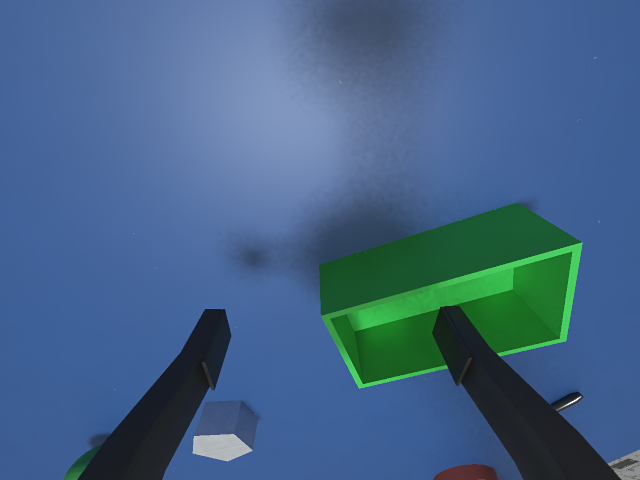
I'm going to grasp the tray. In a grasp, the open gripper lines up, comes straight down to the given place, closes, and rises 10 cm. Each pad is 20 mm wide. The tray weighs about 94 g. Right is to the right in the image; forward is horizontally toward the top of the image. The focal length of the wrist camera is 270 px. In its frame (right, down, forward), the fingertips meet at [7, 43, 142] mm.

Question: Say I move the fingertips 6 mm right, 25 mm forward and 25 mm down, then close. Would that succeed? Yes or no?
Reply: No

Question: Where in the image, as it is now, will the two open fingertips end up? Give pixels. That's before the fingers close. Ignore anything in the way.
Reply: [244, 255] and [438, 254]

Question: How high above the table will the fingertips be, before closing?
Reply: 31 mm
